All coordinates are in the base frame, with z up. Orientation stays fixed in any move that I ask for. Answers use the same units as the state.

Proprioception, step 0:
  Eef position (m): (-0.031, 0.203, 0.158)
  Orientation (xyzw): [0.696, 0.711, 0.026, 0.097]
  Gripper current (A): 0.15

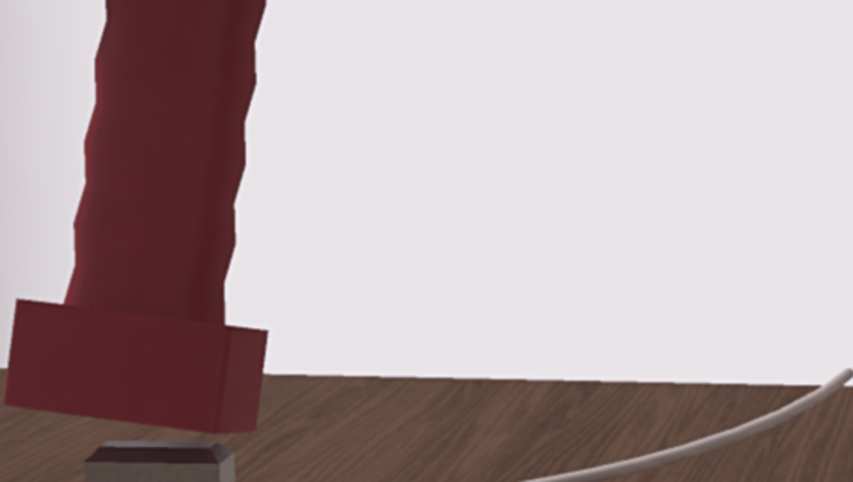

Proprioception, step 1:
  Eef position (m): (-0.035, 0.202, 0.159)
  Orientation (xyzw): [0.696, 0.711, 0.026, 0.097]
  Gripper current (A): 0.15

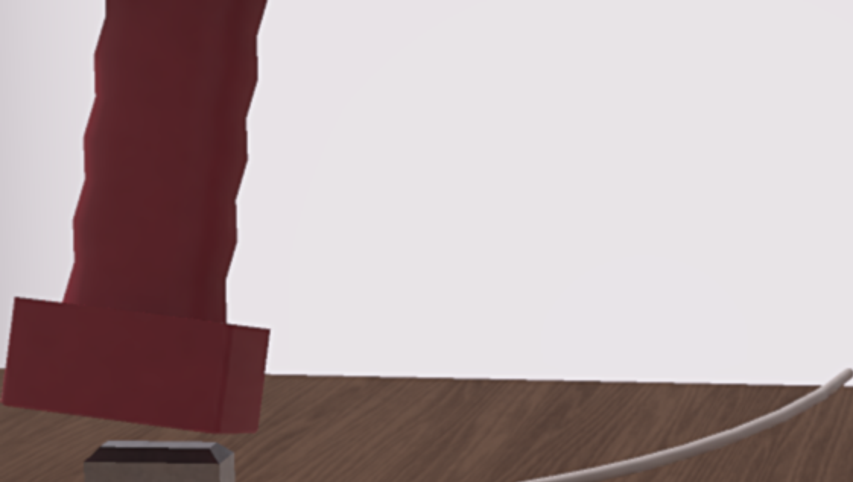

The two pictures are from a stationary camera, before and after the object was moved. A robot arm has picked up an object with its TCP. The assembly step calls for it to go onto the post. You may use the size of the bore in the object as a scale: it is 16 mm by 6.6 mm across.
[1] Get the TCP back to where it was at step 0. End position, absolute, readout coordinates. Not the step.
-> (-0.031, 0.203, 0.158)

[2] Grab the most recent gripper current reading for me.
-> 0.15 A

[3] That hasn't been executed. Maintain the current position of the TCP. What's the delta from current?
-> (0.000, 0.000, 0.000)
